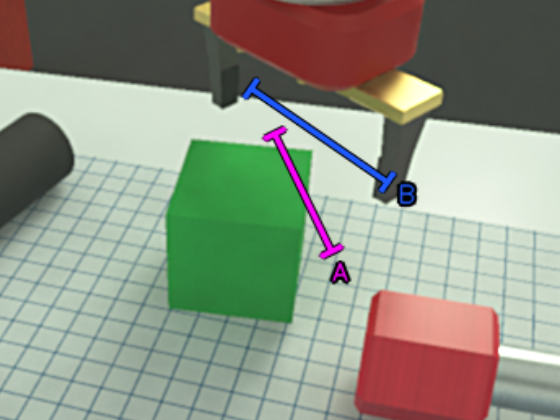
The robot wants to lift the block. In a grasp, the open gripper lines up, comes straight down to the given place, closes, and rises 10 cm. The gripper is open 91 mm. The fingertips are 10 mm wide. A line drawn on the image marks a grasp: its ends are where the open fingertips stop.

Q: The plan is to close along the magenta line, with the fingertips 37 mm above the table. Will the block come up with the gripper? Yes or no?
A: No
